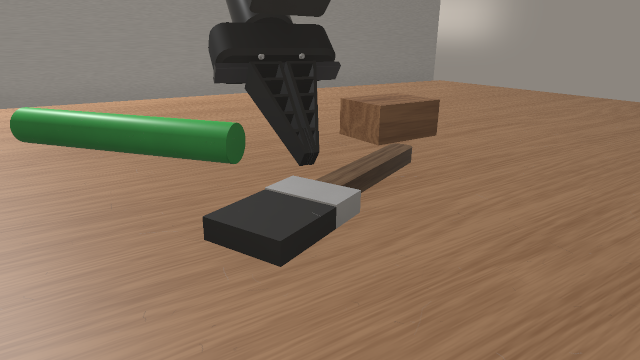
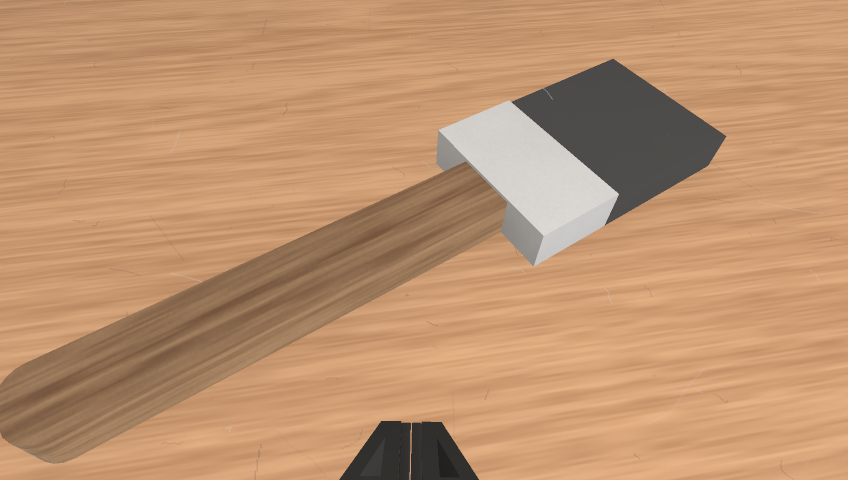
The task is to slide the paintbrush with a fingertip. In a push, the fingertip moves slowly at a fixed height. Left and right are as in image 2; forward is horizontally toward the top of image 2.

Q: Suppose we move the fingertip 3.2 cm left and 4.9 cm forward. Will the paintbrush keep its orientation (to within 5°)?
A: No.
